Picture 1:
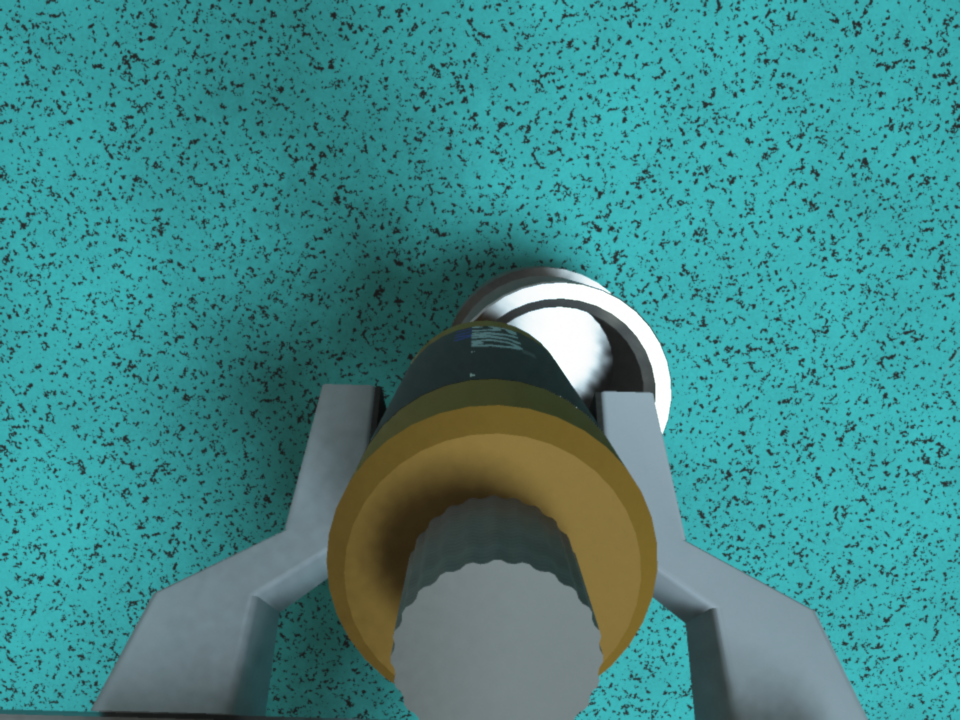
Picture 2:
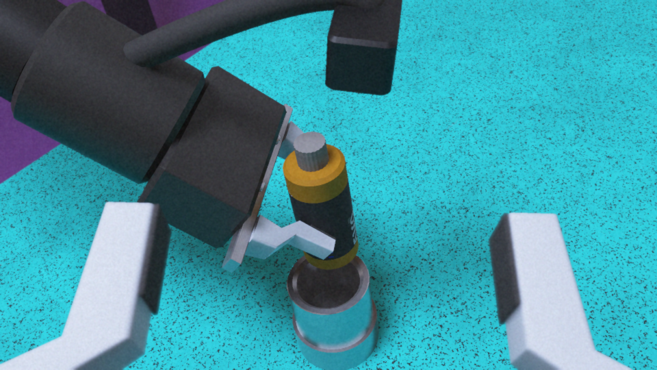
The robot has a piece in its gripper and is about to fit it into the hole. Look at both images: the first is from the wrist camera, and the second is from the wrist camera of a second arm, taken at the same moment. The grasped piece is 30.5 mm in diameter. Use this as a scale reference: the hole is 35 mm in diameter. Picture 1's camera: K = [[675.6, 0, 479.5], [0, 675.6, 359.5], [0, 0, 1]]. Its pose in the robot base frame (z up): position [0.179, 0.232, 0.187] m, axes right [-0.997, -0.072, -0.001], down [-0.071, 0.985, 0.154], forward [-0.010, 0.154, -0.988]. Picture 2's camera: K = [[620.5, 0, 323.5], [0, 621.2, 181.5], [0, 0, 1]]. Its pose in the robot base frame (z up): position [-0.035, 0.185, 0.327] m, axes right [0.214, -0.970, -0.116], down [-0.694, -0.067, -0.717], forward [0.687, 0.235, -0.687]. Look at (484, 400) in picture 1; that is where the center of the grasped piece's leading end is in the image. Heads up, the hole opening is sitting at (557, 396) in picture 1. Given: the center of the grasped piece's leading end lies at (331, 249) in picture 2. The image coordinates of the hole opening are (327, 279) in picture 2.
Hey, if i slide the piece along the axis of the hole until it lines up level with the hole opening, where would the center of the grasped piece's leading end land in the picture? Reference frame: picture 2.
(332, 258)
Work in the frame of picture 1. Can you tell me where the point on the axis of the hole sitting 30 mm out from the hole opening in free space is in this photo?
(579, 437)
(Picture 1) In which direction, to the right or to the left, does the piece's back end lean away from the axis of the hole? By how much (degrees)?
0 degrees
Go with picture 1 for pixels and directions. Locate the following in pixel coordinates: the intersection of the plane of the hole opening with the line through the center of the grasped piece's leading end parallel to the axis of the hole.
(483, 392)
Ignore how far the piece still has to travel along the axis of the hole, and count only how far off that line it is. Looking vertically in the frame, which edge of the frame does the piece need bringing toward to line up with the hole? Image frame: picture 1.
The bottom edge
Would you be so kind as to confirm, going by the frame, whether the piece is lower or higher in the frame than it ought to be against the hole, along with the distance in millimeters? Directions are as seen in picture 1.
Higher, 0.9 mm
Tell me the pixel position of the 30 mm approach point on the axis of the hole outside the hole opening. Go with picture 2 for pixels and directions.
(321, 243)
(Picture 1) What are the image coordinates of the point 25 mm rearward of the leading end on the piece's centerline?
(486, 439)
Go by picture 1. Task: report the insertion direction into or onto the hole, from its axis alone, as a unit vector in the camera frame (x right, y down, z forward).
[0.00, -0.15, 0.99]
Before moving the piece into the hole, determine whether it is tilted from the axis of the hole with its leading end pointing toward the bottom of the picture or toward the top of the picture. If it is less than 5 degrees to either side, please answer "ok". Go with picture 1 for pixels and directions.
ok
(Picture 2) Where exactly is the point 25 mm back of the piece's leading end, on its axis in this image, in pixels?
(325, 219)
